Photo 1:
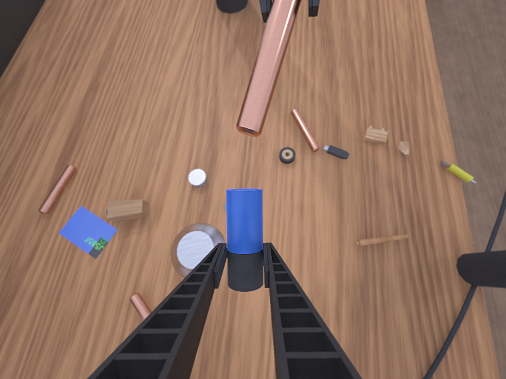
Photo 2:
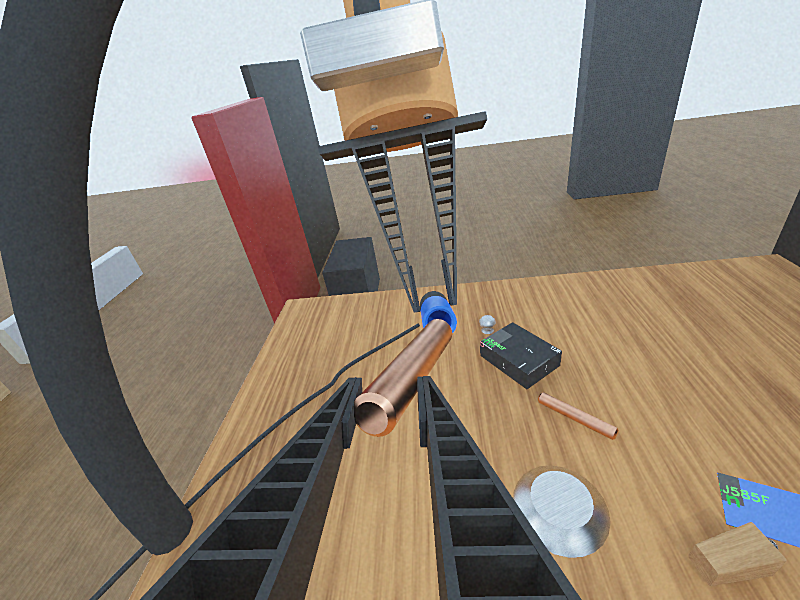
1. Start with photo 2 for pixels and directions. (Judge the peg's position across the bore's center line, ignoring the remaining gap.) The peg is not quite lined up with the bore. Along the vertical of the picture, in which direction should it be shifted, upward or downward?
Downward
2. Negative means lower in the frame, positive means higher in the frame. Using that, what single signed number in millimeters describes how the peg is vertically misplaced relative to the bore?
+2.9 mm
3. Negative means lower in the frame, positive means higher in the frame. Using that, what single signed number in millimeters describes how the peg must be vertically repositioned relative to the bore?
-2.9 mm
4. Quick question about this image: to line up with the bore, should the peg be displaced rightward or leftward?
It should be displaced rightward.
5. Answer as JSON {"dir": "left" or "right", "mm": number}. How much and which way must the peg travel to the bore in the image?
{"dir": "right", "mm": 2.8}
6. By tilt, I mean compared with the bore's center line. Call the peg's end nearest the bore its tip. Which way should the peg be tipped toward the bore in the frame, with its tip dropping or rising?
dropping
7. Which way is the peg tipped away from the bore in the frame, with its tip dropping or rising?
rising
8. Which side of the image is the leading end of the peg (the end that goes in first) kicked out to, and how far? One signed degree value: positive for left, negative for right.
-17°
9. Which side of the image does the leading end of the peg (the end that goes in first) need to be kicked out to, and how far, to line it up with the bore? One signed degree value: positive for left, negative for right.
17°
